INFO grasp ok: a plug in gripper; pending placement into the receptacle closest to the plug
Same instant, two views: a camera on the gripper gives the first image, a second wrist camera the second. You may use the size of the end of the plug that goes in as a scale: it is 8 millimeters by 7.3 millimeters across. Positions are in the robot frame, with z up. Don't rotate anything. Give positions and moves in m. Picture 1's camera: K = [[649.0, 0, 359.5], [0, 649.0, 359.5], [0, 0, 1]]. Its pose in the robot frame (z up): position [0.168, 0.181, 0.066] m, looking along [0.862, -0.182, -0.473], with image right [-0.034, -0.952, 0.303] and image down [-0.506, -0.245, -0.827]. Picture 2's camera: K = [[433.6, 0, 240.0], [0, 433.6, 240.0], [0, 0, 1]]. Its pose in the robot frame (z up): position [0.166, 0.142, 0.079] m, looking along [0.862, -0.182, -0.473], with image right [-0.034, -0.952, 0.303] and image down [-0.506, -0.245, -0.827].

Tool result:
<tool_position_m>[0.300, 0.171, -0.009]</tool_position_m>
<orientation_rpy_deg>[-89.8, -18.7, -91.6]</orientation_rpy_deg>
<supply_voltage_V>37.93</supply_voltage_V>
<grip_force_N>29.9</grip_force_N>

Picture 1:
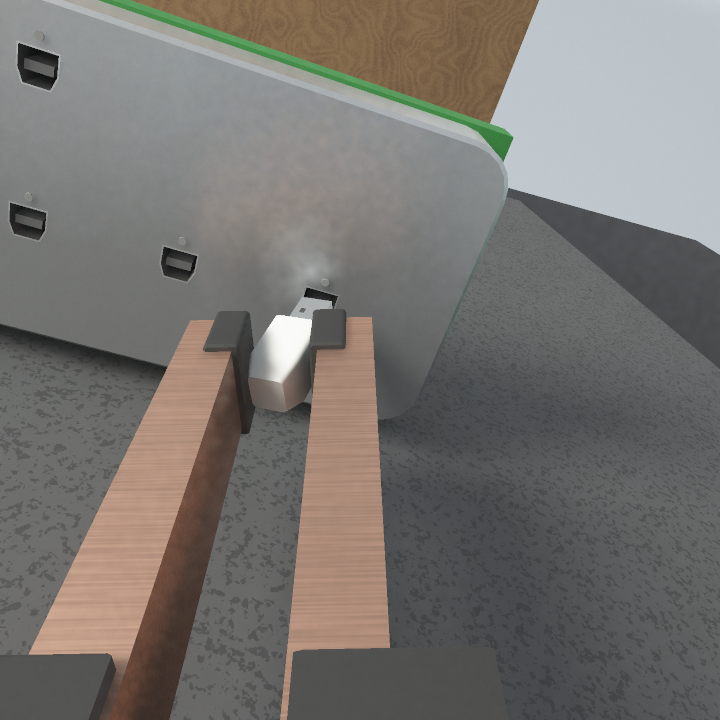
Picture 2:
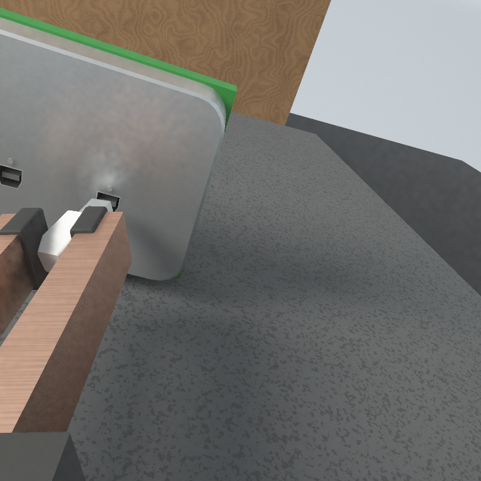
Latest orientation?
[-89.8, -18.7, -91.6]
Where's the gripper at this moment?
[0.300, 0.171, -0.009]
